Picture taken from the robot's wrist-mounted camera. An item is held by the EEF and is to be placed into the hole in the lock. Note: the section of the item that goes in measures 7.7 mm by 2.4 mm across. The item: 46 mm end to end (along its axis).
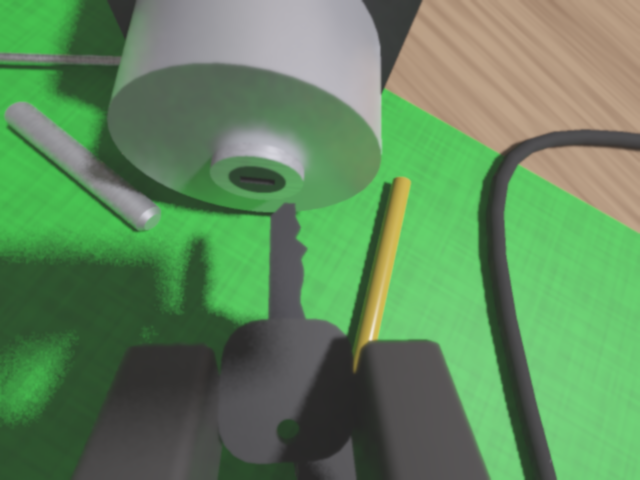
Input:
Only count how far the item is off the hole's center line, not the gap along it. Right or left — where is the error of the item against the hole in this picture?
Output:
Right
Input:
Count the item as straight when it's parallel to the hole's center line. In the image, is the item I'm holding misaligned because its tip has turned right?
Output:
No
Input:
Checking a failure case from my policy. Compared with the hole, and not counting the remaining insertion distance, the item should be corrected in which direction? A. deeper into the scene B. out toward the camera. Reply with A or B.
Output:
A
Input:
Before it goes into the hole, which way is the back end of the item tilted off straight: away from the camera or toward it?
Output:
The back end is tilted 3° away from the camera.
